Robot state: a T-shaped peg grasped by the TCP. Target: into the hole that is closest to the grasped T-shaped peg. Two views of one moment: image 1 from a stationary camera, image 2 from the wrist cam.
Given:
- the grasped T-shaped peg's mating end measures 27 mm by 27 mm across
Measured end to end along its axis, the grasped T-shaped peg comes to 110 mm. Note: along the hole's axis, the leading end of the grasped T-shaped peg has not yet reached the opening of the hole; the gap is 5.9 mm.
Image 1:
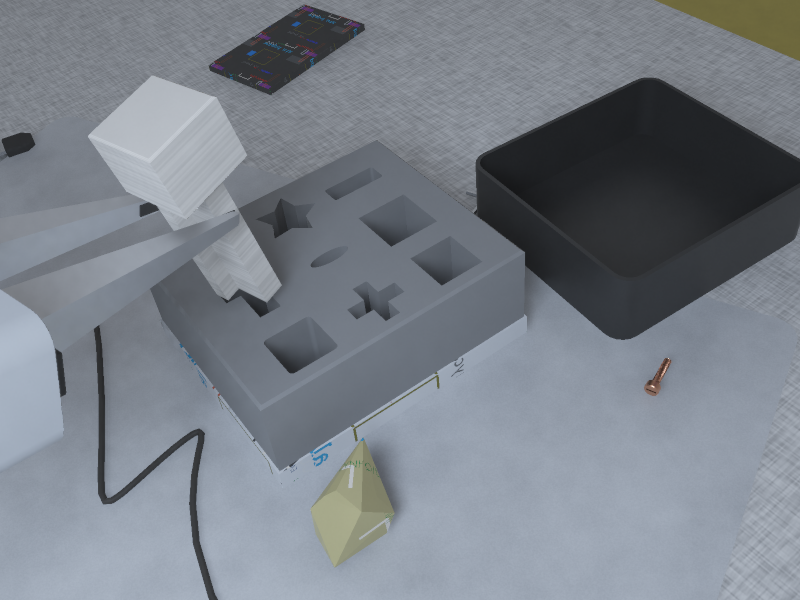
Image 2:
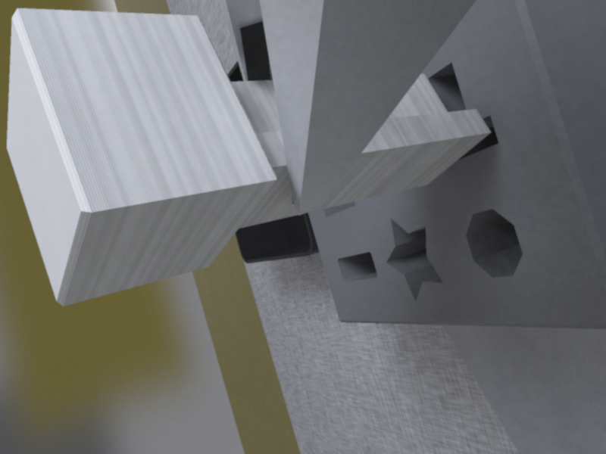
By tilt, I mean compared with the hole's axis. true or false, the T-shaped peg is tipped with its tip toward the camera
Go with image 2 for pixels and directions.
false

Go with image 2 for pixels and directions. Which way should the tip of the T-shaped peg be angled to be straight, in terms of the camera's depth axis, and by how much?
Toward the camera, 11°

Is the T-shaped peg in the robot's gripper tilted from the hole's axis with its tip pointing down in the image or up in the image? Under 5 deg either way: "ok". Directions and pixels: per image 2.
ok

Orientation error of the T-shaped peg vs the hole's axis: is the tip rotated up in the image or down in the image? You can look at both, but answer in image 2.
Down

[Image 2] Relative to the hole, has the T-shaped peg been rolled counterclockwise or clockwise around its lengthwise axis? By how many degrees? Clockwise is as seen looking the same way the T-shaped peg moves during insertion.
16 deg counterclockwise

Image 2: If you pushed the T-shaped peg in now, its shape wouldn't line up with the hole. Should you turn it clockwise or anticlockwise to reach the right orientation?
Turn it clockwise.
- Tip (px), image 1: (255, 284)
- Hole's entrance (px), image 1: (256, 296)
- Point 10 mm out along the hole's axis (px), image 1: (252, 281)
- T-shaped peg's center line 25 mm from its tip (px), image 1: (235, 252)
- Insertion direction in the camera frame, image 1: [0.08, 0.70, 0.71]
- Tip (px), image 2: (436, 122)
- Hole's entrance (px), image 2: (452, 113)
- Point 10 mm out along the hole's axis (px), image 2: (426, 118)
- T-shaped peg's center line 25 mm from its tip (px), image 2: (376, 129)
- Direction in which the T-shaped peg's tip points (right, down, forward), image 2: [0.79, -0.20, 0.59]
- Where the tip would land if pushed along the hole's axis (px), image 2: (451, 119)
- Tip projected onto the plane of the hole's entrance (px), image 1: (257, 293)

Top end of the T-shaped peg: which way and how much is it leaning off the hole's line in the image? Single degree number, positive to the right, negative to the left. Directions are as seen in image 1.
-11°

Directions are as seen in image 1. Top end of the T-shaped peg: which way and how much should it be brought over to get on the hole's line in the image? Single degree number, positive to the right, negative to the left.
11°

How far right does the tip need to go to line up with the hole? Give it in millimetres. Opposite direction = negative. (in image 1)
-1
